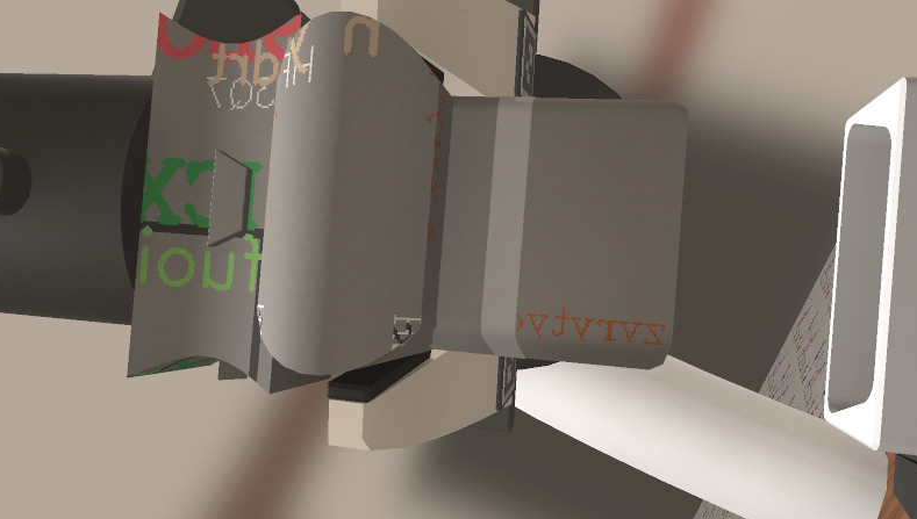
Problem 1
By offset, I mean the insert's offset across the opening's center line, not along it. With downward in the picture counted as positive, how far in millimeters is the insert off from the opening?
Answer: -2 mm
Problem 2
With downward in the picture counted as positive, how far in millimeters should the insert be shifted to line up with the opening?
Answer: +2 mm
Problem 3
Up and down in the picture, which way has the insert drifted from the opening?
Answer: Up
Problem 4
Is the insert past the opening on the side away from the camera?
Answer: Yes
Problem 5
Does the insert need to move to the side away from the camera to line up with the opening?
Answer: No
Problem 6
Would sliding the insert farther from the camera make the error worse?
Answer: Yes
